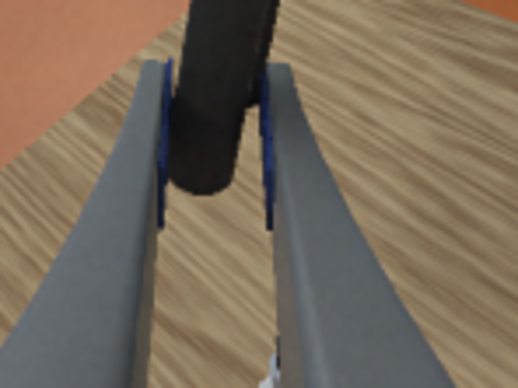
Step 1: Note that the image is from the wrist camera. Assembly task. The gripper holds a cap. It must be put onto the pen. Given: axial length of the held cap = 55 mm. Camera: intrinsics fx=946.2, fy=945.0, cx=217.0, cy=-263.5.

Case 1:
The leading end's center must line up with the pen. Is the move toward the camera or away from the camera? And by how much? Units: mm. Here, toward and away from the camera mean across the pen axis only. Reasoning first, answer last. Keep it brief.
Leading end at (198, 169), pen at (281, 338)
Gap along the axis ≈ 31.0 mm
Pushed straight on, it lands at (231, 317)
Its miss has a component of 34.0 px away from the camera
Scale that way ≈ 5.47 px/mm
Offset = 34.0 / 5.47 = 6.2 mm
Final answer: toward, 6.2 mm

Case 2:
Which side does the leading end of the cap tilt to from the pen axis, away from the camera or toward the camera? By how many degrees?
away, 4°

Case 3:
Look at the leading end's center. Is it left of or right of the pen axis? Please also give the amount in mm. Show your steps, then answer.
Leading end at (198, 169), pen at (281, 338)
Gap along the axis ≈ 31.0 mm
Pushed straight on, it lands at (231, 317)
Its miss has a component of 43.8 px left
Scale that way ≈ 6.15 px/mm
Offset = 43.8 / 6.15 = 7.1 mm
Final answer: left, 7.1 mm

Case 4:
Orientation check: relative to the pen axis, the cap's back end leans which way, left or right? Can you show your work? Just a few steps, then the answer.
Leading end at (198, 169)
20 mm back along its center line: (217, 63)
If it were straight, that would be at (174, 63)
The difference has a component of 42.0 px right
At about 6.71 px/mm, that's 42.0 / 6.71 = 6.3 mm
Its back end leans asin(6.3 / 20) = 18° that way, so its leading end points left
Final answer: right

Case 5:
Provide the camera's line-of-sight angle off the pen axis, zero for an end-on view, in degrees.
40°

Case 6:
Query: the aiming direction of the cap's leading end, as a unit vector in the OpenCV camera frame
[-0.15, 0.94, 0.32]
